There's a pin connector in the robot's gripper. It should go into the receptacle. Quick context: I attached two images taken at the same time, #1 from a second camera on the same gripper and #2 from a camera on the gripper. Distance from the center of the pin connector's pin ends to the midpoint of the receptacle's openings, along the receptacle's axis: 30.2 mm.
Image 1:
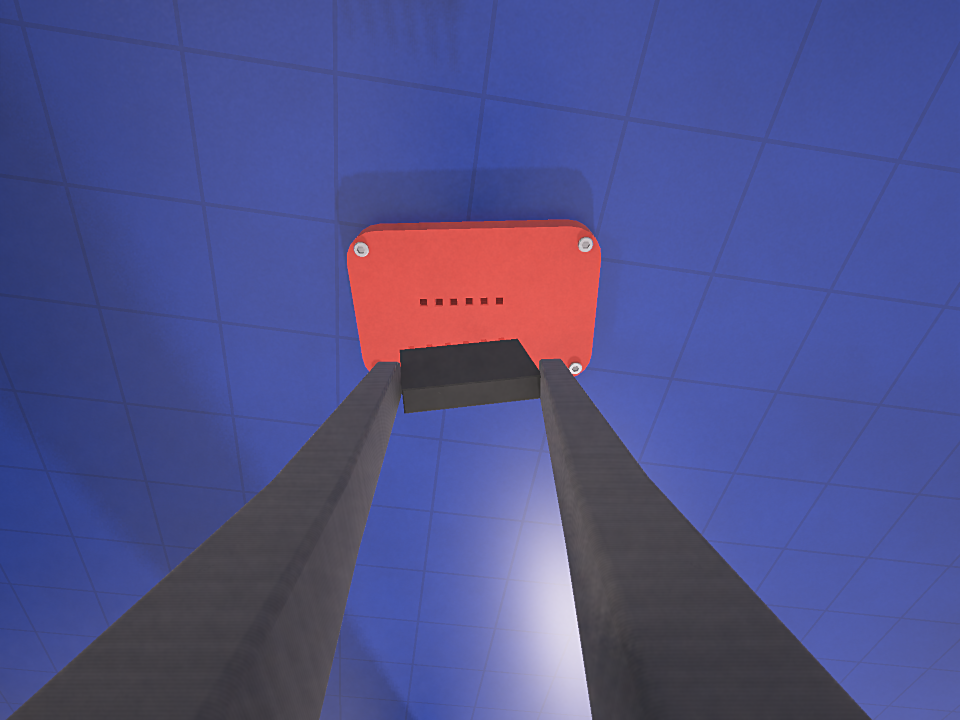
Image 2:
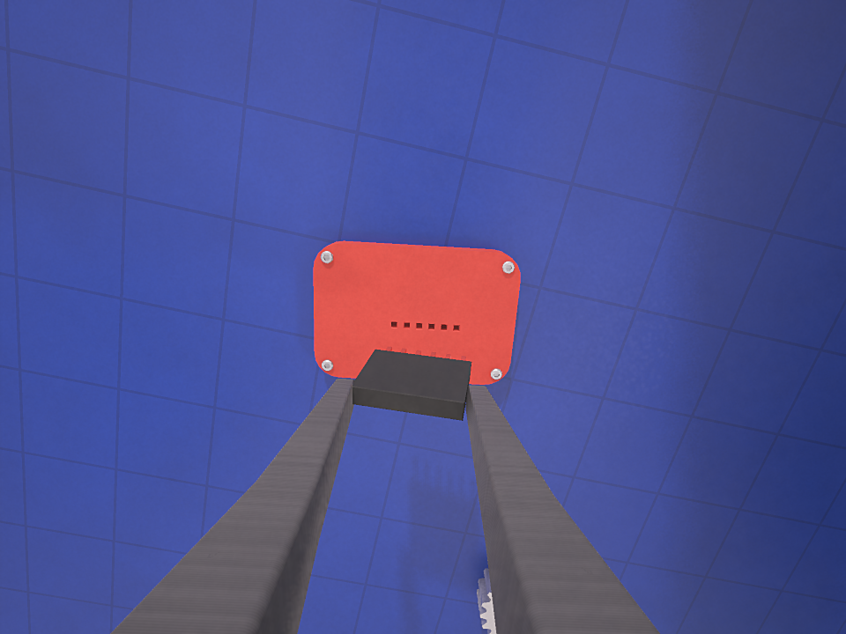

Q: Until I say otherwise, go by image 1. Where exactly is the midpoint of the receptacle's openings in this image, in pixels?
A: (461, 301)

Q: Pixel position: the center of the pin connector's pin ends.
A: (456, 344)

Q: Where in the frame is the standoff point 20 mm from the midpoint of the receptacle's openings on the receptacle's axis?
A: (458, 328)

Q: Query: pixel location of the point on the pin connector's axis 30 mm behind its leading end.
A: (473, 392)

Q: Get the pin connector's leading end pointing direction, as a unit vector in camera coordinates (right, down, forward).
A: [-0.17, -0.39, 0.91]

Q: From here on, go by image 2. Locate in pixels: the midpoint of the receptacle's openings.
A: (425, 326)

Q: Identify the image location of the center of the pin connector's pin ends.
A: (426, 353)

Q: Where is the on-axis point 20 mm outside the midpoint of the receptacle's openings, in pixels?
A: (426, 343)

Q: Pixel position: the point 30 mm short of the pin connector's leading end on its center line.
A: (407, 401)

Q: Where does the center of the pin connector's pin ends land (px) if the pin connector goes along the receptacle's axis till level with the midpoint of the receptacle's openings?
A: (425, 326)

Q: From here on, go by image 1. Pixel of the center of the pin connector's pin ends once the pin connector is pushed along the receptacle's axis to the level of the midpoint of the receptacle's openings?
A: (461, 301)

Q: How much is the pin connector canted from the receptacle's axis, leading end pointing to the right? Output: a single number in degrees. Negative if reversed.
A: -9

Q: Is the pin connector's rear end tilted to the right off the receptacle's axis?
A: yes

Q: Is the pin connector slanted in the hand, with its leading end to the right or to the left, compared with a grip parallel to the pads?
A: left

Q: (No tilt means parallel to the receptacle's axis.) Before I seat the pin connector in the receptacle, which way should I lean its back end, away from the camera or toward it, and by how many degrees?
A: Away from the camera, by 8 degrees.

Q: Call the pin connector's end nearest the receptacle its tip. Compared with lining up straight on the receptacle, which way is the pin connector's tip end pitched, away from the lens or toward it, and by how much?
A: Away from the lens, 8°
